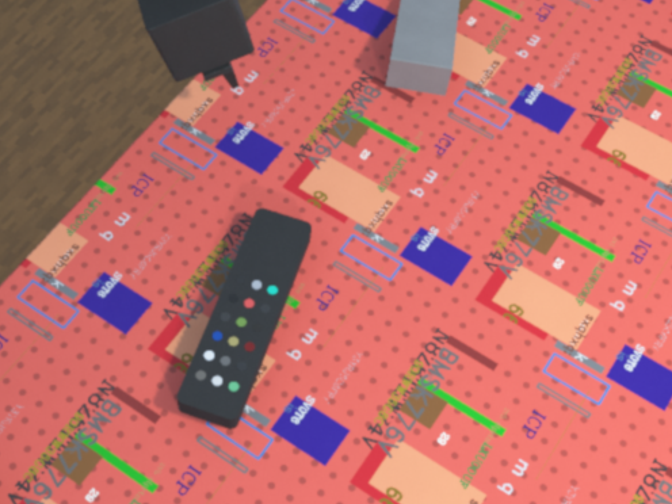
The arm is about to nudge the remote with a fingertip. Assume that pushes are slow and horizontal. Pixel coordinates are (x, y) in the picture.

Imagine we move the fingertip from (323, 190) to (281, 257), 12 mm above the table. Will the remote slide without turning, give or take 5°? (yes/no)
yes
